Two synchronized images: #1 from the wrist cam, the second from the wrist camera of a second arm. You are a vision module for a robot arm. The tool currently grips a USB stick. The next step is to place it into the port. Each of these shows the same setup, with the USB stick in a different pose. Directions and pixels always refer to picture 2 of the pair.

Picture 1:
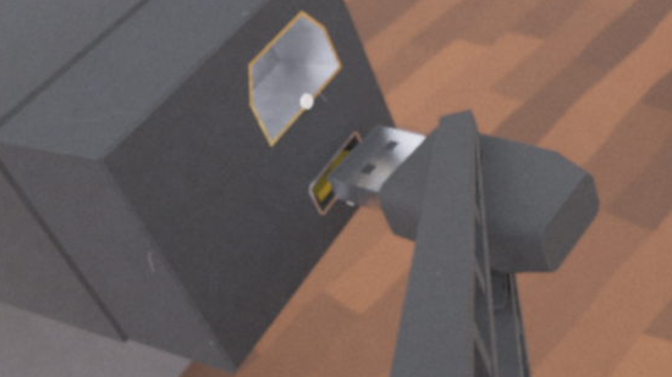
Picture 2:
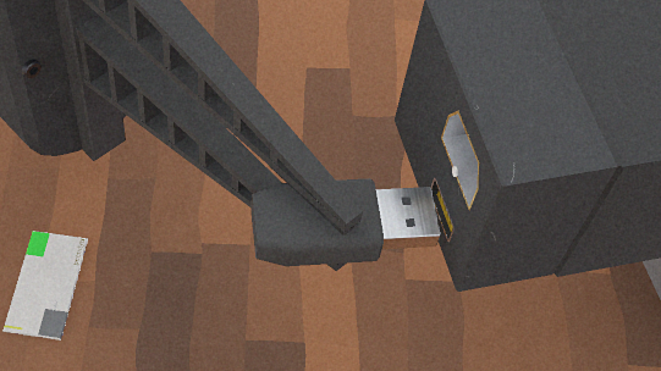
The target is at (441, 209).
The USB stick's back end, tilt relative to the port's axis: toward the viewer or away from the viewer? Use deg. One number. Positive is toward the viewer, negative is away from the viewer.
-4
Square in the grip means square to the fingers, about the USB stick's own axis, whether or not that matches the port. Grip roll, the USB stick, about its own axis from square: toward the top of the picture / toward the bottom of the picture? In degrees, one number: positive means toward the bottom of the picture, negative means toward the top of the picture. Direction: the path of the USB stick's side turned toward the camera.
0
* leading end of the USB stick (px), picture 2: (433, 216)

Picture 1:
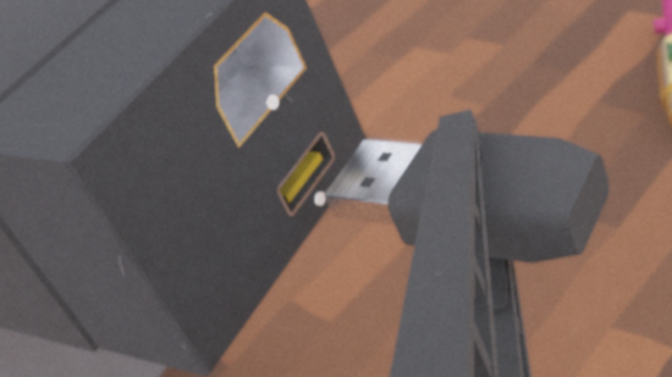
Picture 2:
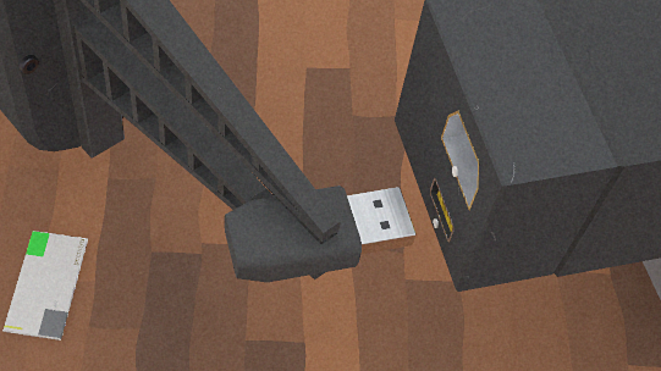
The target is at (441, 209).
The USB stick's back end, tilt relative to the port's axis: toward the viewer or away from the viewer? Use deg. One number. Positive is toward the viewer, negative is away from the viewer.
0
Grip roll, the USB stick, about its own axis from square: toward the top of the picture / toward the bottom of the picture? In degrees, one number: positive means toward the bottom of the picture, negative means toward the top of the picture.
0
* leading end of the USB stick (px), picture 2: (406, 215)

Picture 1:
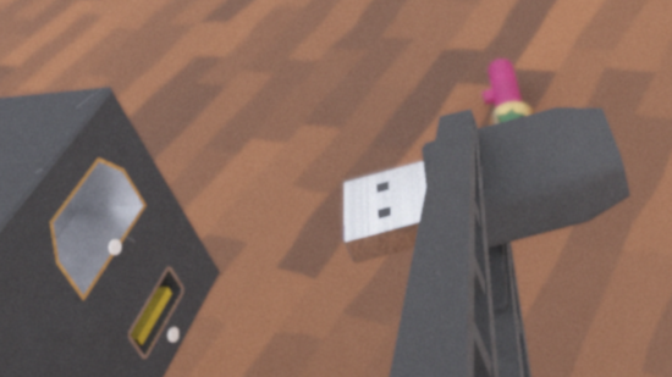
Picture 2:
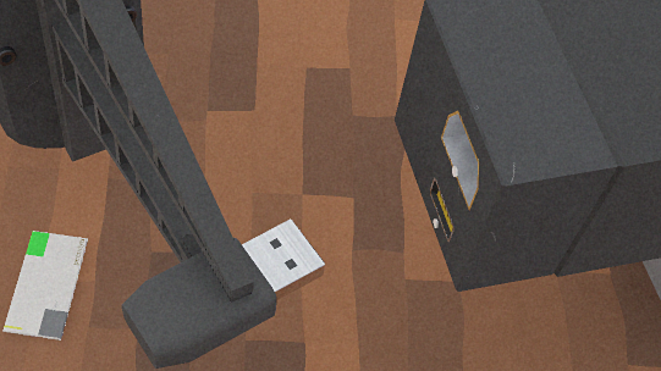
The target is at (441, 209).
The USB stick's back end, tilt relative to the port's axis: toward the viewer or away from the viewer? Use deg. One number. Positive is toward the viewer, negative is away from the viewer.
9
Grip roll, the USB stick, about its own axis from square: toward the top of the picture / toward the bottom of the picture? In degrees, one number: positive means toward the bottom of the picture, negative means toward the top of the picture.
0
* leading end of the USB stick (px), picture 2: (307, 246)
